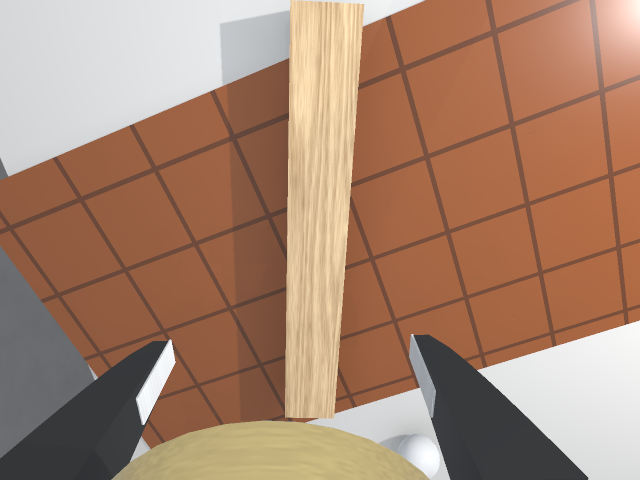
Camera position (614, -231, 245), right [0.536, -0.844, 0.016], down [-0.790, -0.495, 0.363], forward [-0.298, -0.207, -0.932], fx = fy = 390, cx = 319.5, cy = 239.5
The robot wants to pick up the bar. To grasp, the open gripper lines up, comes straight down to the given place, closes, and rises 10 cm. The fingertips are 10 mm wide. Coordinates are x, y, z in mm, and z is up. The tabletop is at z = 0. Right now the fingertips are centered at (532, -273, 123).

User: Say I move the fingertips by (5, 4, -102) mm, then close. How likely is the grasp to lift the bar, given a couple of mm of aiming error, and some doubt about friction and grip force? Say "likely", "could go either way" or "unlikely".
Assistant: could go either way

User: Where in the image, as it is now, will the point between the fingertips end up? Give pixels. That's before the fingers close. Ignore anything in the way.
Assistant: (299, 236)

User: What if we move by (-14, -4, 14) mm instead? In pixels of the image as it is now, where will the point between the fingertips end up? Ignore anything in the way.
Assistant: (279, 406)

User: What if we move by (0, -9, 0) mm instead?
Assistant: (312, 358)
